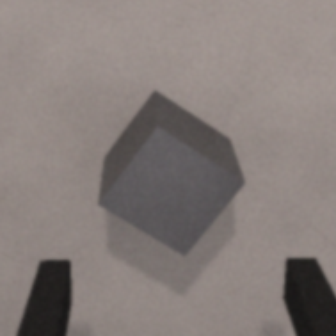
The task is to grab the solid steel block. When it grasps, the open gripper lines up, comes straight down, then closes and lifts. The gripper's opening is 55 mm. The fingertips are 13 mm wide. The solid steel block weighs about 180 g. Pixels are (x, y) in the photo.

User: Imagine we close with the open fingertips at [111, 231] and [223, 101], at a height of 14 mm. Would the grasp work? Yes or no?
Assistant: Yes
